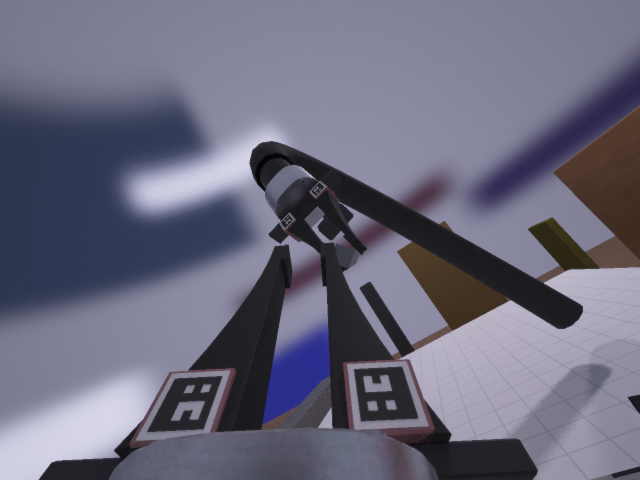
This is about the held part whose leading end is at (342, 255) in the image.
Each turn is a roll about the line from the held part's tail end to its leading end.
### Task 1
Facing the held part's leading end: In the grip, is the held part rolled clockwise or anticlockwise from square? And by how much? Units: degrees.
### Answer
Anticlockwise, 26 deg
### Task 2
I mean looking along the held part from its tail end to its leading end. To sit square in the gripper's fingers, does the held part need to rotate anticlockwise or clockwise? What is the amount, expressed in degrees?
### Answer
Anticlockwise, 26 deg
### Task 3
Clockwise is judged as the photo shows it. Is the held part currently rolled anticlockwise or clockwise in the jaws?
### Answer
Anticlockwise
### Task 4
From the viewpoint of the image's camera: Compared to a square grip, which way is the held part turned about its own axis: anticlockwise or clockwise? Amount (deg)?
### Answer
Anticlockwise, 26 deg
